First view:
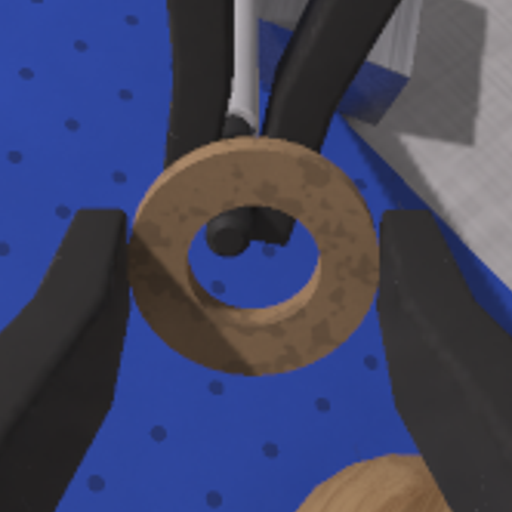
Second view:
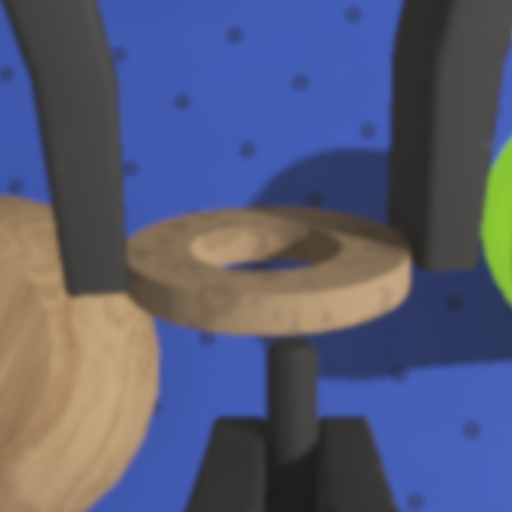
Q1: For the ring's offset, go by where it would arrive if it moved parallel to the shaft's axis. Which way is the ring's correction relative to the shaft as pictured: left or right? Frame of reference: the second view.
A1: Right

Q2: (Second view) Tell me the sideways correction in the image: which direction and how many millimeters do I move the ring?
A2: Right, 2.9 mm

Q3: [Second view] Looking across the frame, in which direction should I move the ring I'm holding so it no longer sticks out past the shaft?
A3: To the right.

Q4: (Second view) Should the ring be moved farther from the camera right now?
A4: Yes

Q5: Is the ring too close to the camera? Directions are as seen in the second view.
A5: Yes.

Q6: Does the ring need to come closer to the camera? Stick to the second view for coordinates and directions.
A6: No.
